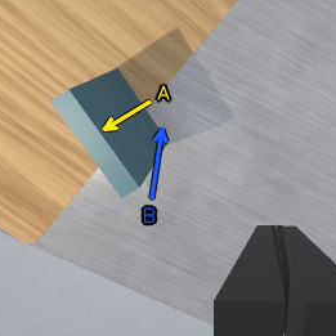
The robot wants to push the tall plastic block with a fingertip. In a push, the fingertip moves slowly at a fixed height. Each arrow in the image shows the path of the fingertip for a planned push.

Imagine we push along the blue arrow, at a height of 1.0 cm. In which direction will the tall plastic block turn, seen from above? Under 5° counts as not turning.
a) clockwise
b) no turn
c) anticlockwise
c
